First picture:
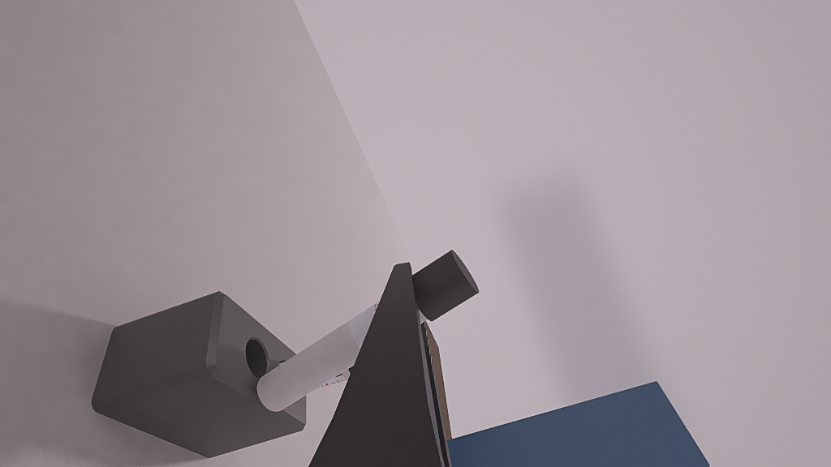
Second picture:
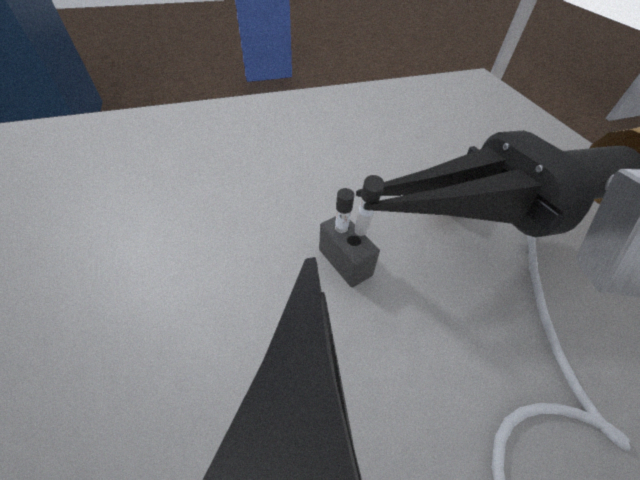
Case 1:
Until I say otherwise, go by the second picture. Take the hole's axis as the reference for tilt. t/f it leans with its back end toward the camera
true
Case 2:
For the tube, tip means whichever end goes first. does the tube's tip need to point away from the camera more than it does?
no
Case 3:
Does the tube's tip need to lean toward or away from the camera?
It needs to lean toward the camera.
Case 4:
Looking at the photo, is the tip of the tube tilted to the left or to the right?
To the left.
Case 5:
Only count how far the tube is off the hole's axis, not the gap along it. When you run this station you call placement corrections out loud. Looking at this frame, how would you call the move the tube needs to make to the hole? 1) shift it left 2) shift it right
1
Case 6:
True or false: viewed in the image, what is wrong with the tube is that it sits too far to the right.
True
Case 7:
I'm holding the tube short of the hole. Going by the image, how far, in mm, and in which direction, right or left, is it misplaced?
4 mm, right
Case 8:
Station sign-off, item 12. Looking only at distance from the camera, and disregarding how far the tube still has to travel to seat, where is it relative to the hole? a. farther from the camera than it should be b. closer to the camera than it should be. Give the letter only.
a
